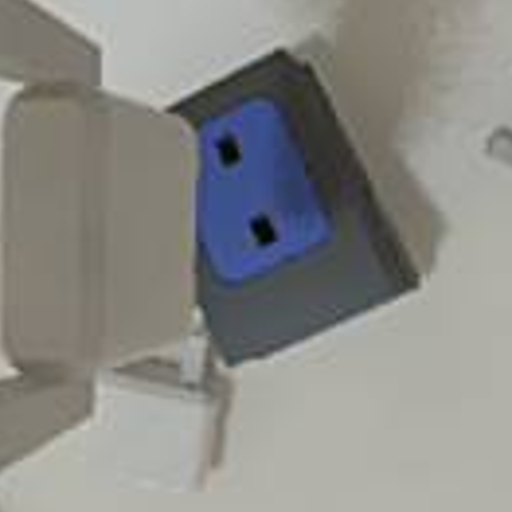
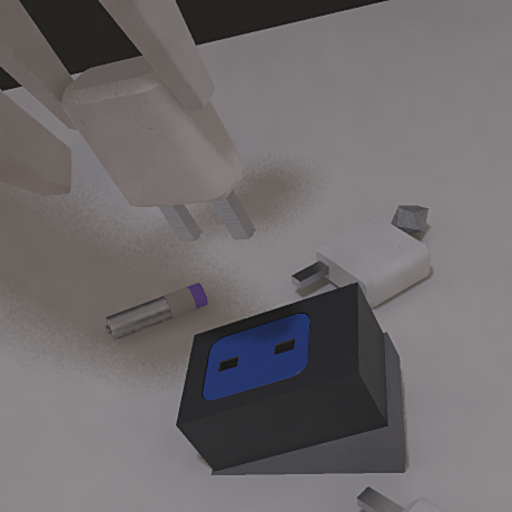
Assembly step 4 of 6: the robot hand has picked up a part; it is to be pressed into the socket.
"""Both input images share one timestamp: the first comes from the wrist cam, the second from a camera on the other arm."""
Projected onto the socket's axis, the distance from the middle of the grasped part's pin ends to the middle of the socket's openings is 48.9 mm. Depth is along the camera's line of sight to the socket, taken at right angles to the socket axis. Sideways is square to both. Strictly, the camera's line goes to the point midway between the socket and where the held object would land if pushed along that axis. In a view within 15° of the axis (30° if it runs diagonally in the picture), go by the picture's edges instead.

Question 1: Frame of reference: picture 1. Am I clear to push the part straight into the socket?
Not yet. Twist the part 26 degrees anticlockwise, as seen from its back end. Move the part 10 mm toward the top of the picture and 6 mm away from the viewer. Then guide it straight in.
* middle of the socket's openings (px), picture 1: [245, 189]
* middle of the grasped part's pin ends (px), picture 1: [189, 233]
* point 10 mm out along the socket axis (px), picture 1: [232, 187]
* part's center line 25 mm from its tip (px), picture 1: [134, 231]
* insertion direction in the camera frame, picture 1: [0.17, 0.00, 0.99]
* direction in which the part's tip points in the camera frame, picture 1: [0.17, 0.00, 0.99]
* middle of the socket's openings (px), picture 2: [256, 355]
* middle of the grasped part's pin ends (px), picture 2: [218, 237]
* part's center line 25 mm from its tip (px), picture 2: [175, 168]
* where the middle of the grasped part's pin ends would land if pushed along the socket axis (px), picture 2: [286, 347]
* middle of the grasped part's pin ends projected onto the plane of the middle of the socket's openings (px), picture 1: [262, 234]
